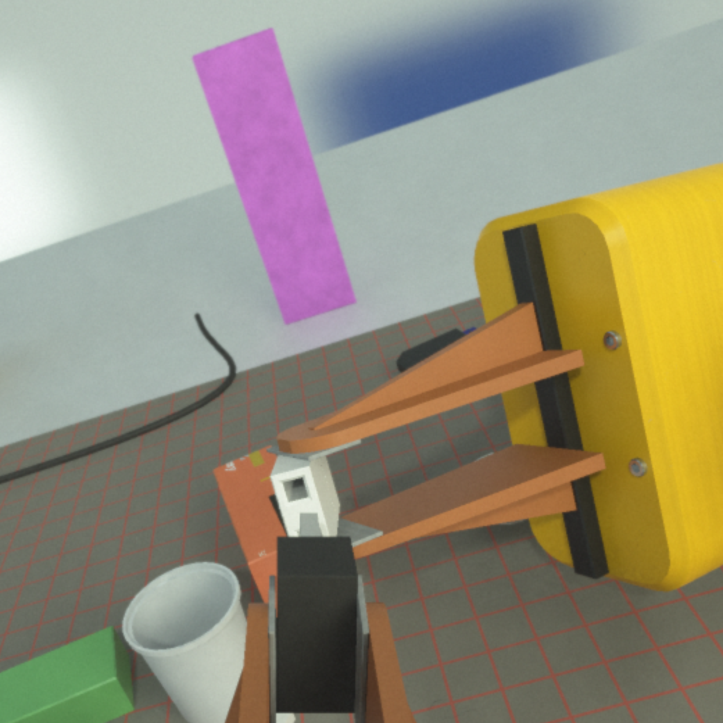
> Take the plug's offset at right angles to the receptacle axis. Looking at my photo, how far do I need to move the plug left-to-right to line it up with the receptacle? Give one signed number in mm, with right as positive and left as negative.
-2.7 mm
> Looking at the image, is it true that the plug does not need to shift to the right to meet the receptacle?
Yes
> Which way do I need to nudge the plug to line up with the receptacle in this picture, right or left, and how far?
Left, 2.7 mm
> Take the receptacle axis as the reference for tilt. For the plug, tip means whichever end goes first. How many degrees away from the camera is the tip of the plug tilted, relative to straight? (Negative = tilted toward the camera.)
-3°
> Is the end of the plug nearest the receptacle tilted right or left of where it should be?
left
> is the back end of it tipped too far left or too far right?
right
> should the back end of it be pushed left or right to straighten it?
left
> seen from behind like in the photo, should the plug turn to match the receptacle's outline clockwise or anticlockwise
anticlockwise
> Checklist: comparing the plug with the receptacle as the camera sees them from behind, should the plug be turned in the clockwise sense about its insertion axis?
No
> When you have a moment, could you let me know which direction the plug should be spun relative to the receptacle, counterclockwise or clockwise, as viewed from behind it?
Counterclockwise
